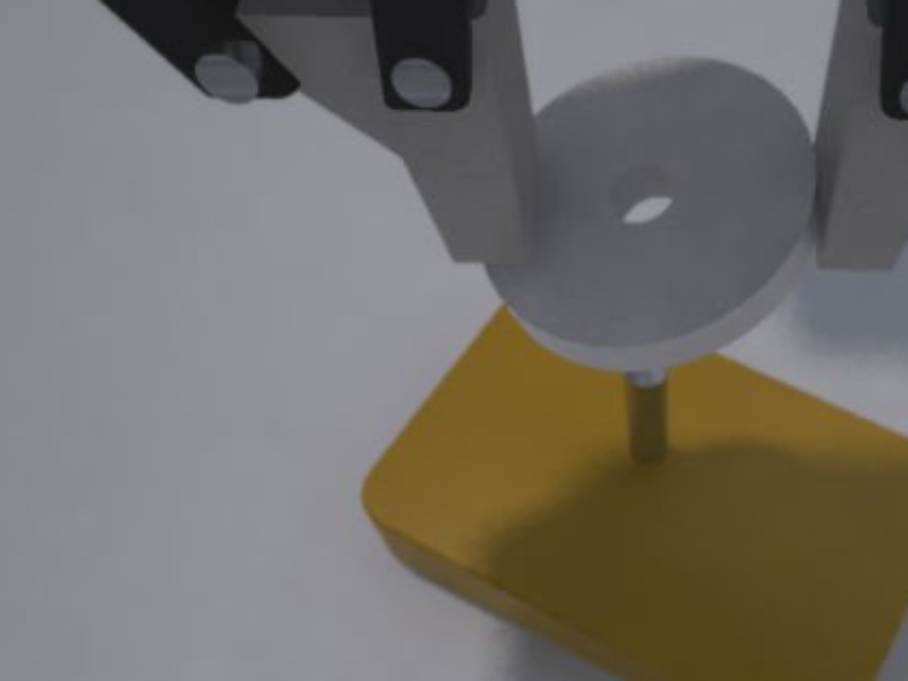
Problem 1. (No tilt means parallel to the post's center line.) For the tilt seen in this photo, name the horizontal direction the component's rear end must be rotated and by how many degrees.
Right, 14°

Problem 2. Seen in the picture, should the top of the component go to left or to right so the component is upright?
right

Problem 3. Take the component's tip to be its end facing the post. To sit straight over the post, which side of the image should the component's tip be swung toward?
Left

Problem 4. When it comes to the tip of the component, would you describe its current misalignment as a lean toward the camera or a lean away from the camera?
Away

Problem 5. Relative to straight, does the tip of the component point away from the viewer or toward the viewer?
away

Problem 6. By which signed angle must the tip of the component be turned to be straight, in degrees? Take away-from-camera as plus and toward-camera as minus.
-6°

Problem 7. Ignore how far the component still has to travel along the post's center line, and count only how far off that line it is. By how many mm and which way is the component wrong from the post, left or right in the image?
1 mm right

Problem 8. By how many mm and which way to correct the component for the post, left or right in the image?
1 mm left

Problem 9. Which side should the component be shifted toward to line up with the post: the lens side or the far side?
the far side
